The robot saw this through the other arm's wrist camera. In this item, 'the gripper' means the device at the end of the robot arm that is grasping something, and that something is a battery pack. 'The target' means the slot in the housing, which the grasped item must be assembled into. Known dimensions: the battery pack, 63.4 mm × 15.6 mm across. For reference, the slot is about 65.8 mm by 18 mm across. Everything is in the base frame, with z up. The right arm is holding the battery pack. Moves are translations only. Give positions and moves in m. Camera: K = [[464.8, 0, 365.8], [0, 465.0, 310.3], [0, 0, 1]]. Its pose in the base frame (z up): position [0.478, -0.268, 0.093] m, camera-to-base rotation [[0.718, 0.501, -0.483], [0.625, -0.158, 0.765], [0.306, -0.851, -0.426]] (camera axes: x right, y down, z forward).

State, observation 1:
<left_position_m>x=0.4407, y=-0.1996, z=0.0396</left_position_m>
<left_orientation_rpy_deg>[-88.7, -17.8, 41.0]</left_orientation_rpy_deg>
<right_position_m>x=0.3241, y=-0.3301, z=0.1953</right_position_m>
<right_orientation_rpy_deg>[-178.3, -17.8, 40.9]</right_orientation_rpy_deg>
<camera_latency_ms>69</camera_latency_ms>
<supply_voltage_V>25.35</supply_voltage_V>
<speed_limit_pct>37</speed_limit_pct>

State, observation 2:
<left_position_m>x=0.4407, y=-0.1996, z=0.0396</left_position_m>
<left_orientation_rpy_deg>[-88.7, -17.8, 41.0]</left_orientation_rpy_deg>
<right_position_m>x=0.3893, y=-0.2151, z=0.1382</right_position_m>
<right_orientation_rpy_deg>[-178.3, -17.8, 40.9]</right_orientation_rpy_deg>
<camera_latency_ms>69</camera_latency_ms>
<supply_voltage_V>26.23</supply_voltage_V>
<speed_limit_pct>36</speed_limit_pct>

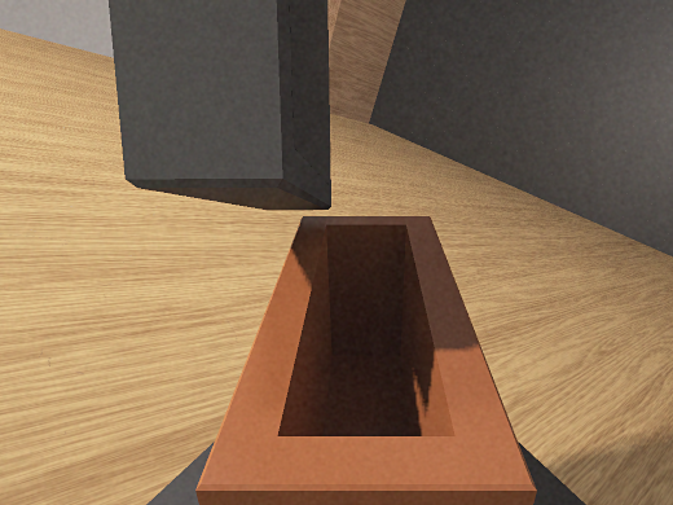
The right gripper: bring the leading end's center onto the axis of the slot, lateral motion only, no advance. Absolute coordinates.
x=0.4065, y=-0.2115, z=0.1427

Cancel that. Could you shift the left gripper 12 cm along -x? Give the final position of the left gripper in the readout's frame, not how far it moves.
x=0.3207, y=-0.1996, z=0.0396
